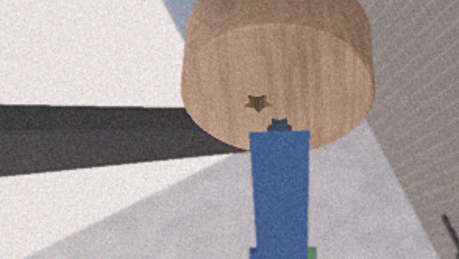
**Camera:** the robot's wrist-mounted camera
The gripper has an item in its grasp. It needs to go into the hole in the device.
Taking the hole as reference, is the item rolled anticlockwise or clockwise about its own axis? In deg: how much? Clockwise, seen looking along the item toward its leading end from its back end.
Clockwise, 1°
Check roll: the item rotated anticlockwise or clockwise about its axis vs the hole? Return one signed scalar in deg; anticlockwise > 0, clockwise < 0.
-1
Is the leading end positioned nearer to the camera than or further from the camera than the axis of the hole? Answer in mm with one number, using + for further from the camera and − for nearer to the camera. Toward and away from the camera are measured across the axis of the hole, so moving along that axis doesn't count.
-2.1
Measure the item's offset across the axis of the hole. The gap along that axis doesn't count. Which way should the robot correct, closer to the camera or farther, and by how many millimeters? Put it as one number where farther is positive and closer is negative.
+2.1 mm
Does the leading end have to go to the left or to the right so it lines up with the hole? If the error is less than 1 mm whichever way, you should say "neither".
Left
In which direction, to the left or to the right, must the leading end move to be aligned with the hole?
Left
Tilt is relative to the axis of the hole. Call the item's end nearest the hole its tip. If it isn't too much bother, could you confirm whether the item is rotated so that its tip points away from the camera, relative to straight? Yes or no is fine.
No
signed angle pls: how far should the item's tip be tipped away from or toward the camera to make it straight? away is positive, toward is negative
+4°
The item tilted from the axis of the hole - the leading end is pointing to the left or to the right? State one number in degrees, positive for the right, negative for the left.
-2
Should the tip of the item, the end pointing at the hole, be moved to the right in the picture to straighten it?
Yes
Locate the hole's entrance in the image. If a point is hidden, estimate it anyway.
[258, 103]
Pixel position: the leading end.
[279, 124]
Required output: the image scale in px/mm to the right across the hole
4.9
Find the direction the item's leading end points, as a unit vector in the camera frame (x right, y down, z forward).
[-0.03, -0.83, 0.55]
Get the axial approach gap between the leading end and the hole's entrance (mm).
7.2 mm
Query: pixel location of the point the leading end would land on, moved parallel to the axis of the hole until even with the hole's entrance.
[279, 96]
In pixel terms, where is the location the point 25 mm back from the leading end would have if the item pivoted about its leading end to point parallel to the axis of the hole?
[278, 230]
